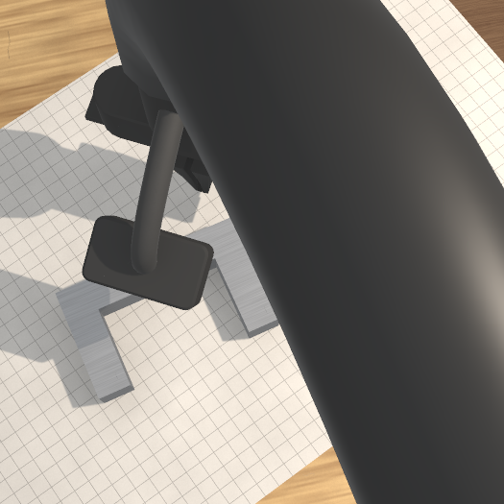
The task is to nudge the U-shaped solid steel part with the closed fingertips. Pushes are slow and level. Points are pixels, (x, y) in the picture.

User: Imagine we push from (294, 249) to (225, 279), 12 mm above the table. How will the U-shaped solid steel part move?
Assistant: It slides along with almost no turn.
